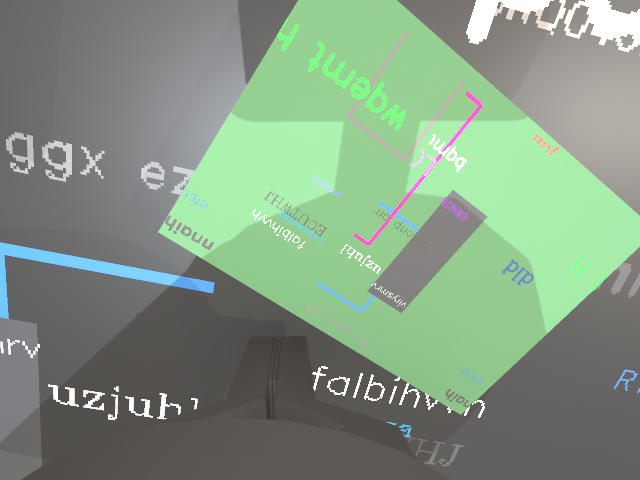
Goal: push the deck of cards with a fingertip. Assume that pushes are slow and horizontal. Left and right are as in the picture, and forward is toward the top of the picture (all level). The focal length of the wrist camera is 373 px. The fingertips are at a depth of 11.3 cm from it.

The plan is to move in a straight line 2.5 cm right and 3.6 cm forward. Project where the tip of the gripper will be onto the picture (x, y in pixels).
(366, 257)

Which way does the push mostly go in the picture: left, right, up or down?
up

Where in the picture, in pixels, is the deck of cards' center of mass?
(401, 219)

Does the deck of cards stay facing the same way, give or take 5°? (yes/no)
yes
